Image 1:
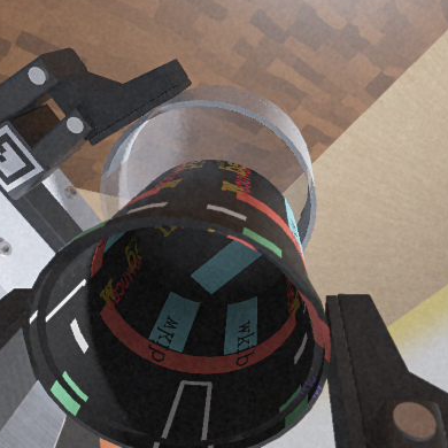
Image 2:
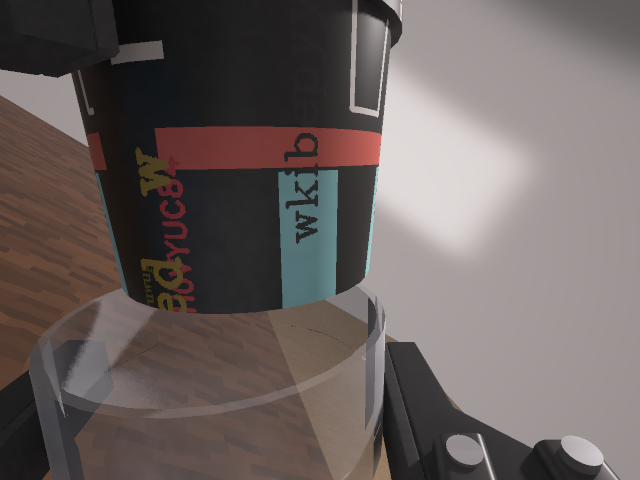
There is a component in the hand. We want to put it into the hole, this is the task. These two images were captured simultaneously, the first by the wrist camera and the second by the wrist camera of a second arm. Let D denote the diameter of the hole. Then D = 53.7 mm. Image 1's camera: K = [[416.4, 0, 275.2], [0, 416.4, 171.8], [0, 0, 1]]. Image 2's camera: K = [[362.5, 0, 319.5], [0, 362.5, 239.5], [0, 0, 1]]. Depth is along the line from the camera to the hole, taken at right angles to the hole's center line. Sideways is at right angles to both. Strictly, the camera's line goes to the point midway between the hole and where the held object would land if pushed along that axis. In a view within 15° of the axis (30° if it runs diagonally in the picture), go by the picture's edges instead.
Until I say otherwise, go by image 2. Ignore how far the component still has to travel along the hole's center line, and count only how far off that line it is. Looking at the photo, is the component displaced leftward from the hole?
No
